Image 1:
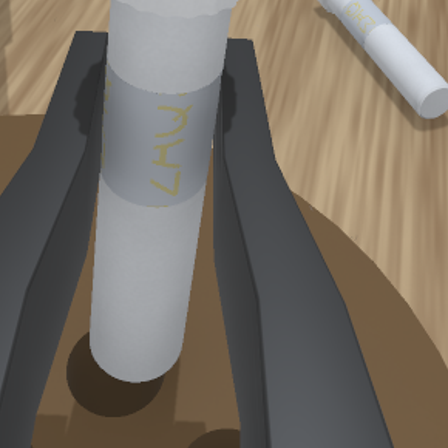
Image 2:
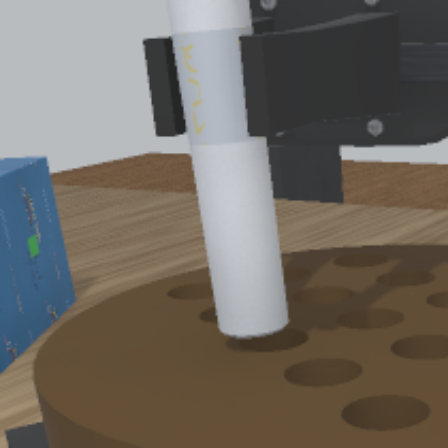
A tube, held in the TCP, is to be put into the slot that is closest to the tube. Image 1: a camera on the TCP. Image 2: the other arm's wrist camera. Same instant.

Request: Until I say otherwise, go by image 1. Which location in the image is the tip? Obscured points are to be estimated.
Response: x=136, y=339

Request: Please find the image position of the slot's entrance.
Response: x=116, y=367

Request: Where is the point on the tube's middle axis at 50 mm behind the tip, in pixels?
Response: x=154, y=164

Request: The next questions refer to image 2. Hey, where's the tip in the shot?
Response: x=254, y=327

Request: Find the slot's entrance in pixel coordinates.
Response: x=273, y=339

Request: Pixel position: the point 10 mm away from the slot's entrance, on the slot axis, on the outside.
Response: x=269, y=305

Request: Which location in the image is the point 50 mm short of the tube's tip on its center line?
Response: x=227, y=139

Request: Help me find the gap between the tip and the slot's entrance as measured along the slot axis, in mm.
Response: 4.4 mm

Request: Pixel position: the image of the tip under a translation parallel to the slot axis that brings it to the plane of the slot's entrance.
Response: x=256, y=342

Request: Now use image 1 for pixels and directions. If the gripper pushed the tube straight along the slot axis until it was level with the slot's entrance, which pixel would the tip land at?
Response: x=135, y=352

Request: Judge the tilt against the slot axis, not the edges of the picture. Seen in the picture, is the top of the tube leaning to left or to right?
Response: right

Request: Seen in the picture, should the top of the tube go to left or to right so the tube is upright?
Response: left

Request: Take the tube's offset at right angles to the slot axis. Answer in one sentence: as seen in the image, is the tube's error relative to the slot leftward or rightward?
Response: Its error is rightward.

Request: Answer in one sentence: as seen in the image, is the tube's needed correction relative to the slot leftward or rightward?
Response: Its needed correction is leftward.

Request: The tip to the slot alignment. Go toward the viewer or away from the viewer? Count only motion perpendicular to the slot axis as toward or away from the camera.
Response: Toward
